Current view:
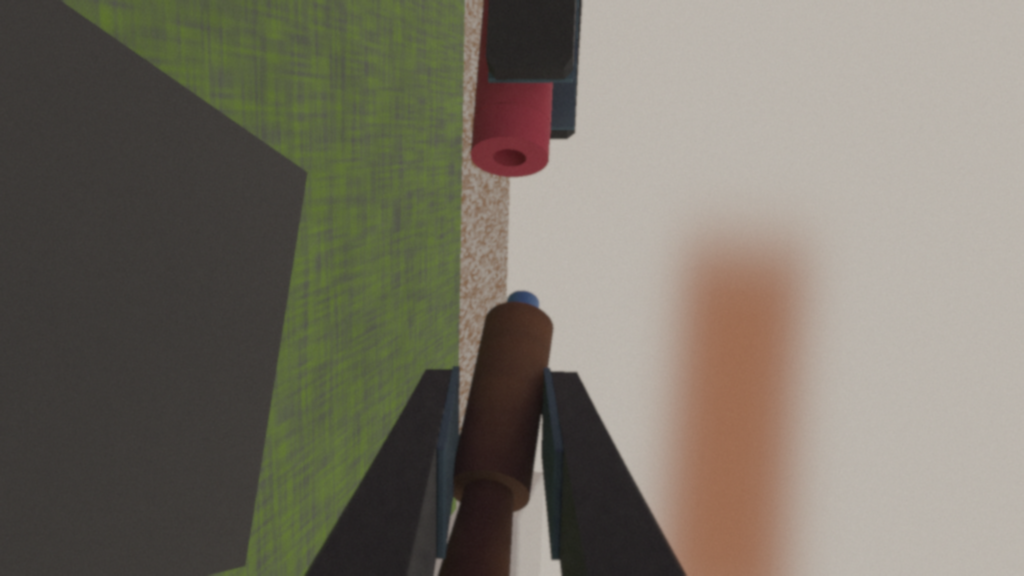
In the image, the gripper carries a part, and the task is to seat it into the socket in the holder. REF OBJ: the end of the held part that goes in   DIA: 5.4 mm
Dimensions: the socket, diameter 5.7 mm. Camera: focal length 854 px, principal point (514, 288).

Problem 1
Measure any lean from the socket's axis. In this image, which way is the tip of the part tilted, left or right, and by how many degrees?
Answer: Right, 5 degrees
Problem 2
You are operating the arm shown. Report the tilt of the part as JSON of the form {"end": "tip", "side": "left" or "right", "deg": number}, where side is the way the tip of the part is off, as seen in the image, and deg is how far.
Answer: {"end": "tip", "side": "right", "deg": 5}
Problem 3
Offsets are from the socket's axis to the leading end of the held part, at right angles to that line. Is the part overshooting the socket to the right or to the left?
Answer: right
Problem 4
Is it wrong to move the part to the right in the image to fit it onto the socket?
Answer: Yes
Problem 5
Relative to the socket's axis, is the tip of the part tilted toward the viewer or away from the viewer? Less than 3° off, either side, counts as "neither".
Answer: away
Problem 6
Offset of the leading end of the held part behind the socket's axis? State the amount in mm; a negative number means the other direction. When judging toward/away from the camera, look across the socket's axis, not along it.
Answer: 5
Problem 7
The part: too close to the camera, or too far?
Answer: Too far
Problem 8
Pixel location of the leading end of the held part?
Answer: (523, 301)
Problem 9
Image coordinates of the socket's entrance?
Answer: (509, 157)
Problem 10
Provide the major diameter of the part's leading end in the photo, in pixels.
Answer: 33 px
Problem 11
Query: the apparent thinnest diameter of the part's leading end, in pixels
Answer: 22 px
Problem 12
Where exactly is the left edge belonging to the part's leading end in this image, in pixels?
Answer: (507, 299)
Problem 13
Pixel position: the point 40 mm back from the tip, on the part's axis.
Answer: (484, 519)
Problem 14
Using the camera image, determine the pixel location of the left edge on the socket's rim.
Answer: (492, 156)
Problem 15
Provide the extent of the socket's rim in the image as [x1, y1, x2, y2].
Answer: [492, 149, 526, 166]
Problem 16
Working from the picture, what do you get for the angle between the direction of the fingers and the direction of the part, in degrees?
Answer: 35°
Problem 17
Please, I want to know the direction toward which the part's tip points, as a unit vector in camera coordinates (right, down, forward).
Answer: [0.14, -0.71, 0.69]
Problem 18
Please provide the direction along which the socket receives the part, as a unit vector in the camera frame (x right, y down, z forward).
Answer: [0.05, -0.93, 0.37]
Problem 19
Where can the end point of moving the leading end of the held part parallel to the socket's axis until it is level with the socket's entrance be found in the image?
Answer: (530, 175)
